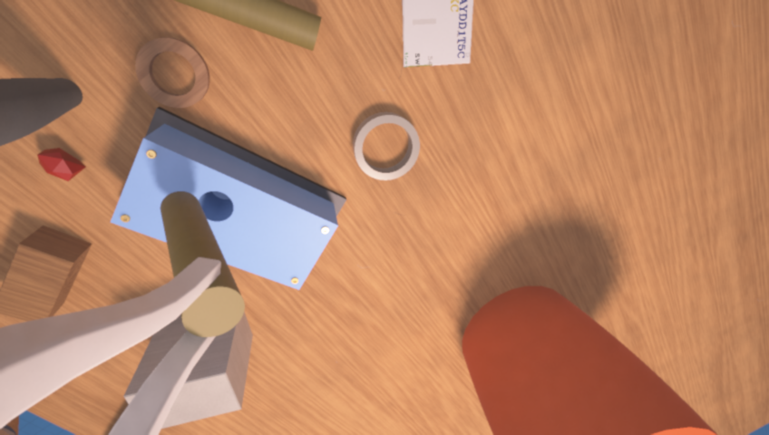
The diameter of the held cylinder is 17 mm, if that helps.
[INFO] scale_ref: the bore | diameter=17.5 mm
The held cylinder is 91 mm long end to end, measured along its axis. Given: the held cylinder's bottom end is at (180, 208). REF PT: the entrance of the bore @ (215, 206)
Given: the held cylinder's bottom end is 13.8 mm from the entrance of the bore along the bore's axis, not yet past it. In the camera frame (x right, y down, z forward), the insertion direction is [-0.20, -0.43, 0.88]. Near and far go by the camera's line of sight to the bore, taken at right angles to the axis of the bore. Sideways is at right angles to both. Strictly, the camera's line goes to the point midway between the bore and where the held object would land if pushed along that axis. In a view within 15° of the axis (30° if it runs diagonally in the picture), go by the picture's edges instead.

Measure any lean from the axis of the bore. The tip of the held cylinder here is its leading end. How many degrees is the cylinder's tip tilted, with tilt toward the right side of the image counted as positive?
-15.6°
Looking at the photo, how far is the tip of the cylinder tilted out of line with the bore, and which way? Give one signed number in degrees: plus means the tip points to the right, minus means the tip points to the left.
-15.6°
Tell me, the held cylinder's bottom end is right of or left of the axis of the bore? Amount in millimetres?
Left, 13.6 mm
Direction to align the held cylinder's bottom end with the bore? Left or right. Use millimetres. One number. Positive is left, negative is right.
-13.6
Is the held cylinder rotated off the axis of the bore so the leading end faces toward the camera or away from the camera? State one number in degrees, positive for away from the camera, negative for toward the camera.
+13.3
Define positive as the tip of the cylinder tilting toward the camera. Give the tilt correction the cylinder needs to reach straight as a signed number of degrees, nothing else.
13.3
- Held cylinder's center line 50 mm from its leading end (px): (195, 252)
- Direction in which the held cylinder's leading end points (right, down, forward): [-0.53, -0.36, 0.77]
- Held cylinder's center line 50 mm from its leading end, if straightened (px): (142, 264)
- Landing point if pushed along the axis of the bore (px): (188, 196)
